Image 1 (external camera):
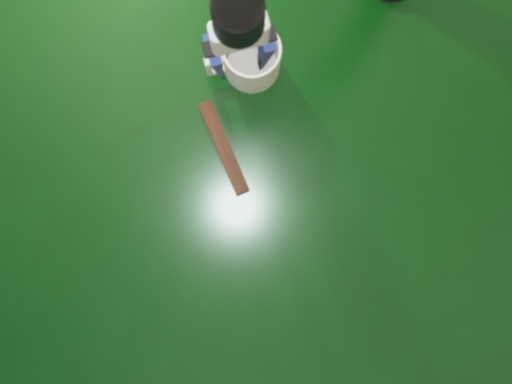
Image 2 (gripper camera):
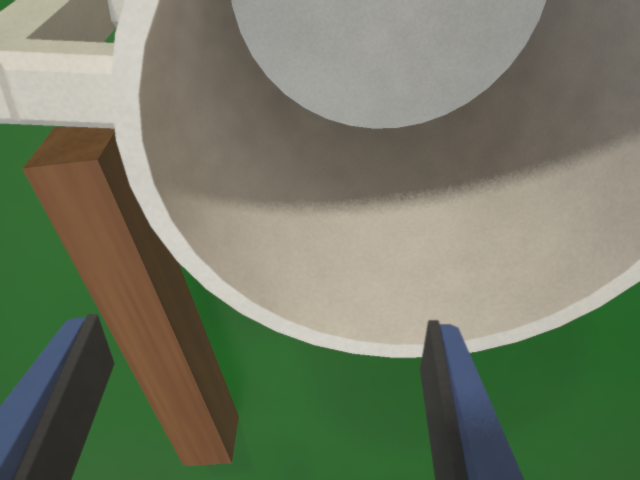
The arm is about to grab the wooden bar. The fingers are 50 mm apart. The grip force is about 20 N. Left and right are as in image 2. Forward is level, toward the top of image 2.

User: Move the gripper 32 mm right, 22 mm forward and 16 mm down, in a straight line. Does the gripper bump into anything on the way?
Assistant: Yes
